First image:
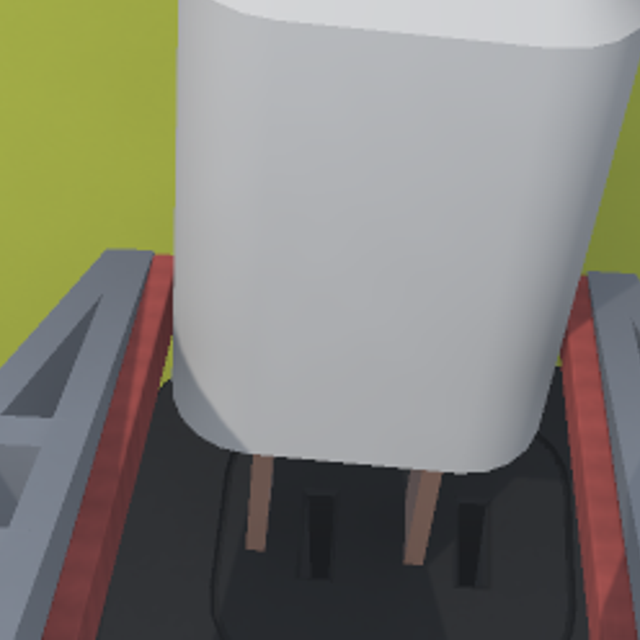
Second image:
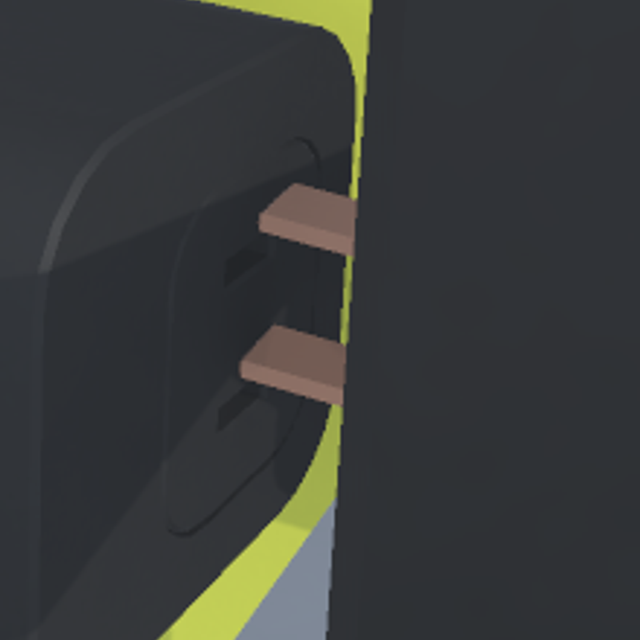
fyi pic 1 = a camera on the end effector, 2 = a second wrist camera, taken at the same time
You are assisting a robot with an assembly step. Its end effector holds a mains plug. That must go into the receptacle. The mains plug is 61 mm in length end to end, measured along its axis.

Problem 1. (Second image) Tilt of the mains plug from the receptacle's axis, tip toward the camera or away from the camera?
Toward
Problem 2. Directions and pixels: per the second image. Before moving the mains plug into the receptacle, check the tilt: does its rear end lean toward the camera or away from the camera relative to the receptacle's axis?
Away
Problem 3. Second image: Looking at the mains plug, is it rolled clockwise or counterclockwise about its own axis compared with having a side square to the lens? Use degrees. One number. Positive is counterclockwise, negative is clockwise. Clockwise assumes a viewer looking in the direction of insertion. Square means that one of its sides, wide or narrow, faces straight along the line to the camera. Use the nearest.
30
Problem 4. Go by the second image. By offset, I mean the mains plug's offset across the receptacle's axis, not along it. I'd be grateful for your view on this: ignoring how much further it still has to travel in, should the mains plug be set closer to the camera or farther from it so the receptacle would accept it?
farther
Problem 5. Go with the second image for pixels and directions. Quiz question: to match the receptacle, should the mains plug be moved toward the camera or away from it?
Away from it
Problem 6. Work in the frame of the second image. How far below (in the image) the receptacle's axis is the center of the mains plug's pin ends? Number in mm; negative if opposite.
-4
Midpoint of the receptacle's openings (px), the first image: (395, 537)
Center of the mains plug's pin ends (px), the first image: (336, 524)
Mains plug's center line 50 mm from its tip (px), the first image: (401, 66)
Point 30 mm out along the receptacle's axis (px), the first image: (405, 336)
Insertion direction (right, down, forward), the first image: [-0.01, 0.70, 0.71]
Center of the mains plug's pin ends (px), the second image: (263, 278)
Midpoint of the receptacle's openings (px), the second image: (247, 332)
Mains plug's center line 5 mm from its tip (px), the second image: (323, 295)
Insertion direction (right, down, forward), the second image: [-0.94, -0.19, 0.28]
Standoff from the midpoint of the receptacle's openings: 1 mm
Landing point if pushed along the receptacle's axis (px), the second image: (252, 275)
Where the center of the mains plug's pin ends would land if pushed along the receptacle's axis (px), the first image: (336, 530)
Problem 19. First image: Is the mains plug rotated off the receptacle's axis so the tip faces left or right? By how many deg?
Left, 5°
